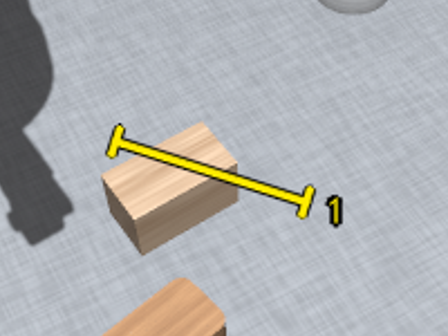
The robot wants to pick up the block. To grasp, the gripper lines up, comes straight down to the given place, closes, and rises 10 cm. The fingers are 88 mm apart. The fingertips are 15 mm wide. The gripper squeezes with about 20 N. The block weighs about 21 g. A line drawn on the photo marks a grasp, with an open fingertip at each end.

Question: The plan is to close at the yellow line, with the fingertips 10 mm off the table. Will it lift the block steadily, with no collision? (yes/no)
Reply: yes
